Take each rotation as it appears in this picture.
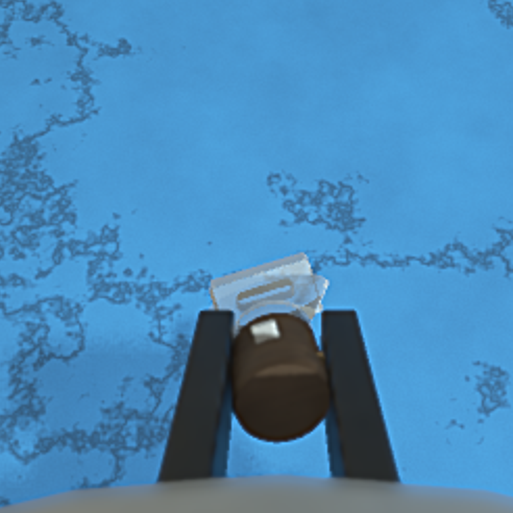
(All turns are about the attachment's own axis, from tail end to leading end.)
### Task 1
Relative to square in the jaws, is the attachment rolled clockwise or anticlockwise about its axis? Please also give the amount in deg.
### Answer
16° anticlockwise
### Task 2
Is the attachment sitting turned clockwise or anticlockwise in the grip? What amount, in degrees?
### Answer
16° anticlockwise
